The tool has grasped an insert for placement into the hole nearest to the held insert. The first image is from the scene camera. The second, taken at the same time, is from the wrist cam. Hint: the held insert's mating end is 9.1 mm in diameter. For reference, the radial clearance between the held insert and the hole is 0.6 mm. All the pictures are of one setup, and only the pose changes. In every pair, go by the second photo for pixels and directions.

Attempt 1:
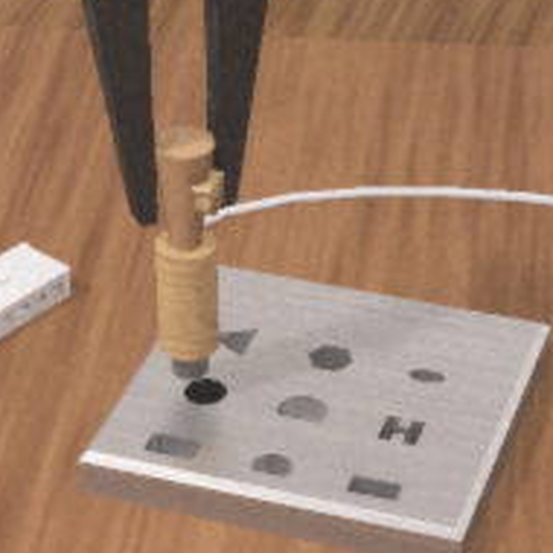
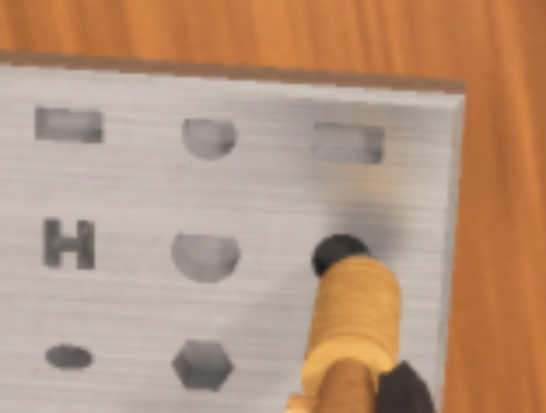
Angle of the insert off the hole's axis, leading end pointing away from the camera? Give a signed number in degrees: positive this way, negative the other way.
0
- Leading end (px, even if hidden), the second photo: [361, 277]
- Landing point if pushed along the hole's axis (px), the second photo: [363, 263]

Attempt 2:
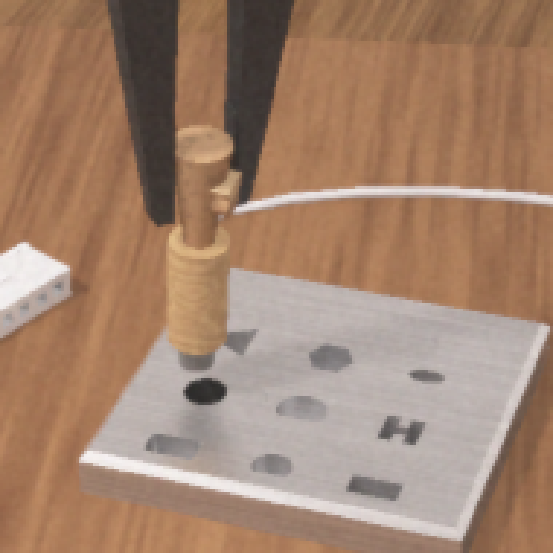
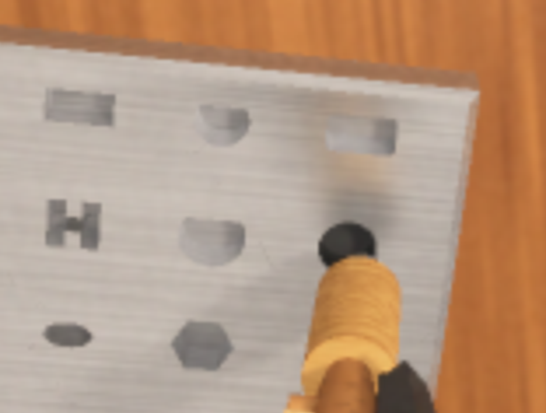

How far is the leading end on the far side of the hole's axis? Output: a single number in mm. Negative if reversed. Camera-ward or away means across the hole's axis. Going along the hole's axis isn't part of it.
+1.3

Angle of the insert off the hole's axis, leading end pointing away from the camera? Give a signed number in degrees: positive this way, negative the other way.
+4
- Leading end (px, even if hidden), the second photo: [361, 277]
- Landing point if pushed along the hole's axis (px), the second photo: [360, 255]

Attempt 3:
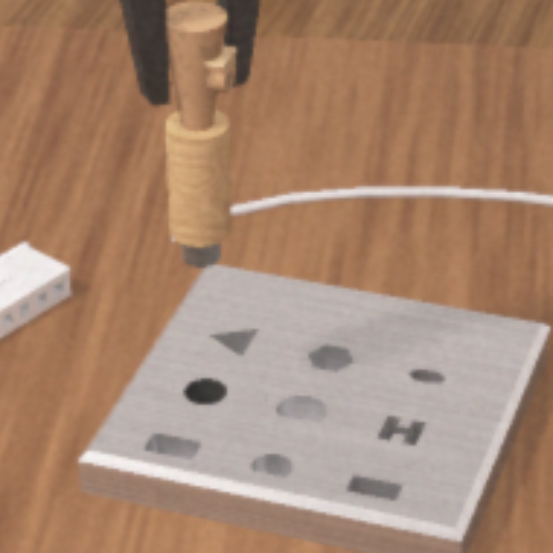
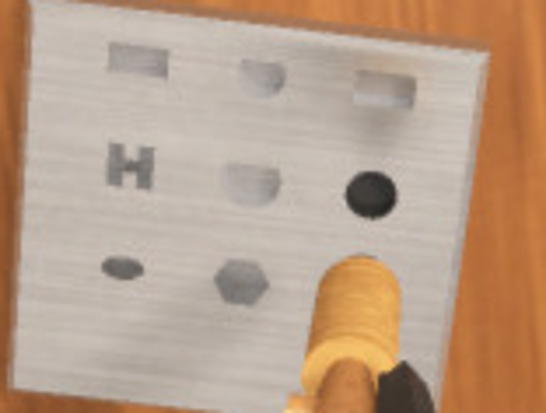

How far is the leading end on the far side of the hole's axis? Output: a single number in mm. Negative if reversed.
0.0

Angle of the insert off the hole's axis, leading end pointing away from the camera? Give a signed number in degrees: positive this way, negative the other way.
0
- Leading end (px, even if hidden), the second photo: [361, 277]
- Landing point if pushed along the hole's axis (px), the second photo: [371, 195]

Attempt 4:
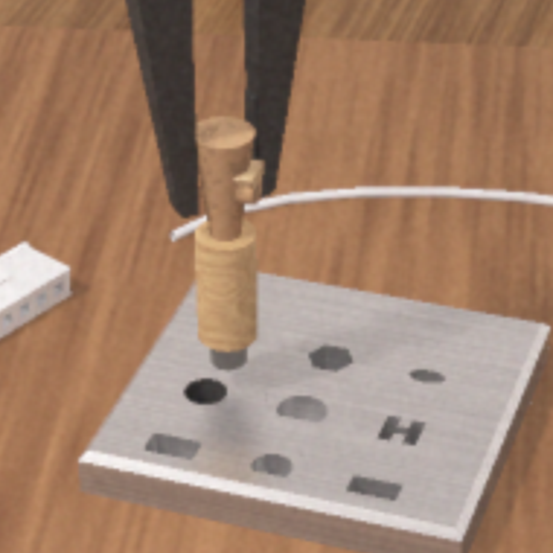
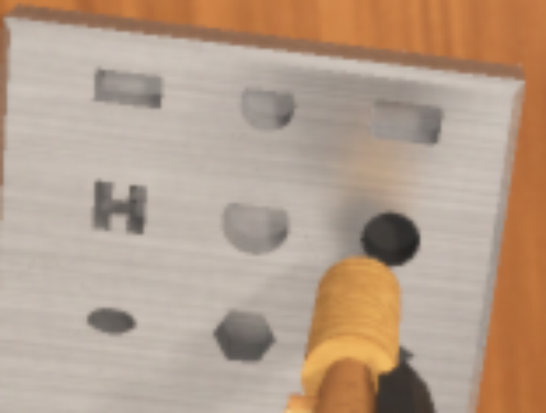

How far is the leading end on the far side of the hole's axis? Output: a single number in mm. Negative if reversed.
+4.3

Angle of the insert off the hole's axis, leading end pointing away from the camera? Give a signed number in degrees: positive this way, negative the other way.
0
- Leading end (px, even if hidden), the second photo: [361, 277]
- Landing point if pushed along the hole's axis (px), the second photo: [363, 259]

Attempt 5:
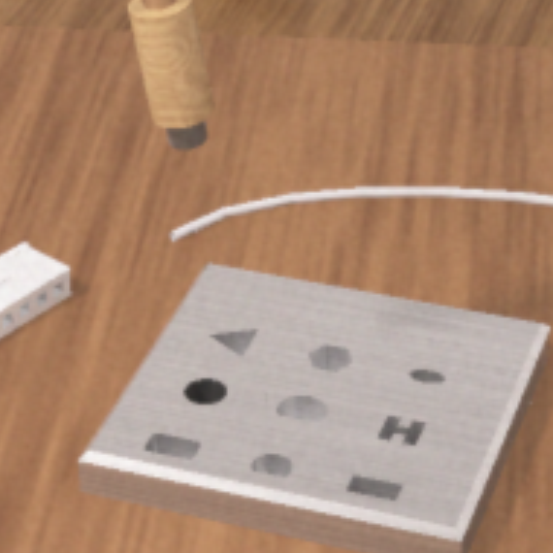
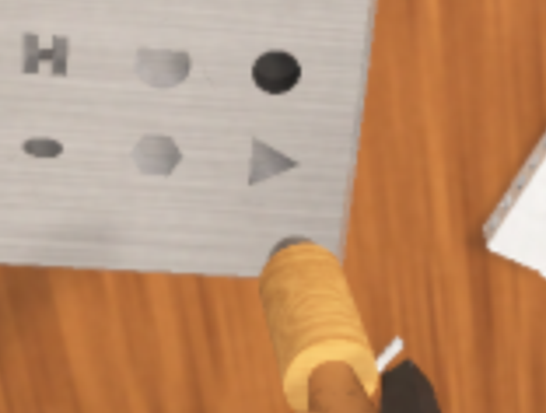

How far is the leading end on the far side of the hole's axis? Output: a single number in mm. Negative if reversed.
+2.6

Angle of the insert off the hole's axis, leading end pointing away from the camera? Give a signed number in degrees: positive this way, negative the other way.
+3
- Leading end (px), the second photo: [294, 258]
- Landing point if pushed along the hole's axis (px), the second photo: [289, 83]
